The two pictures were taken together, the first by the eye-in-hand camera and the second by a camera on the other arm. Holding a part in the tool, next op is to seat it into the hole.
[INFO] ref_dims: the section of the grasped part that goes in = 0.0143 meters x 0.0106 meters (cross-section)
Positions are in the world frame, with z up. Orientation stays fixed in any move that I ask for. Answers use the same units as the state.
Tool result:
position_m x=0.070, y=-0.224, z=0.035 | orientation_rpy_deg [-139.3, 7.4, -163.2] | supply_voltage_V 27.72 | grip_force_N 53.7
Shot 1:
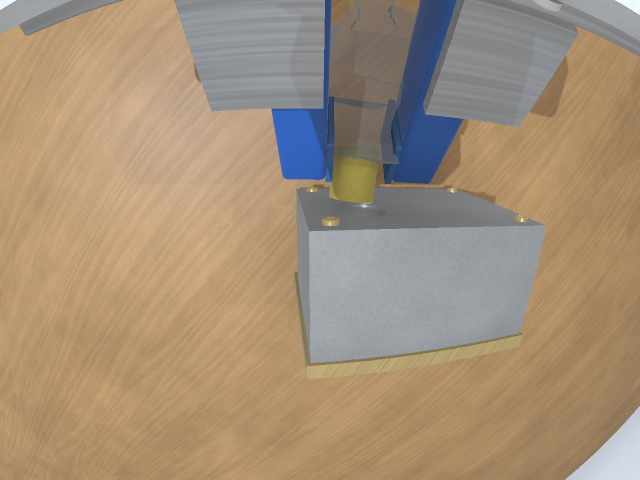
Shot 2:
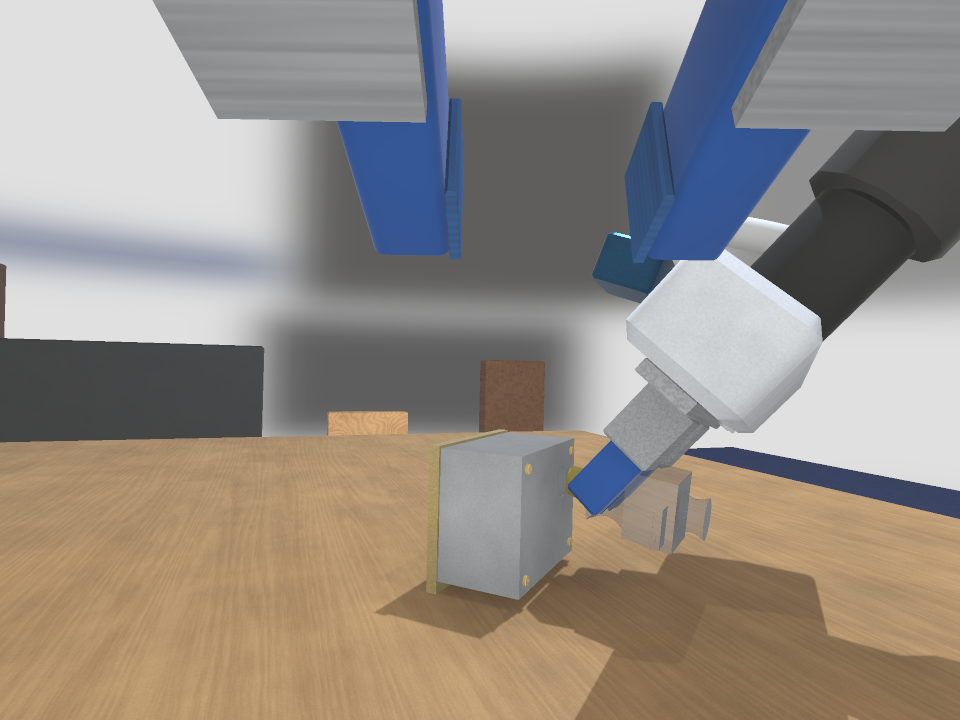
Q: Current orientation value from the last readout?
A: [-139.3, 7.4, -163.2]
